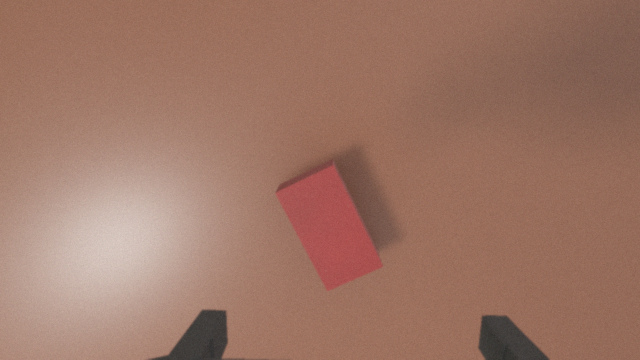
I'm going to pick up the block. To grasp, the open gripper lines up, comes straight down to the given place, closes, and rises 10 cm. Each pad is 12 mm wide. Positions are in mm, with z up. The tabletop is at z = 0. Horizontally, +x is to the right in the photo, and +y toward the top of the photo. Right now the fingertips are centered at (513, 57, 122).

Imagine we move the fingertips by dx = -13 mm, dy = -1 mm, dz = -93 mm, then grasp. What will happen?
The fingers miss it, and close on air.
